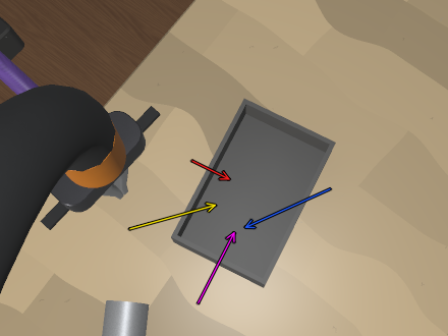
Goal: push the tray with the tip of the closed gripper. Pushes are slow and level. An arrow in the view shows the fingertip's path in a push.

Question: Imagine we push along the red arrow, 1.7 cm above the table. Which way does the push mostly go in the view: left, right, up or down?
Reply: right

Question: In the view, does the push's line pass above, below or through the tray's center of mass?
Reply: Through it

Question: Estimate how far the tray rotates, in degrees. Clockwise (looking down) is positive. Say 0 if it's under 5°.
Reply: 0
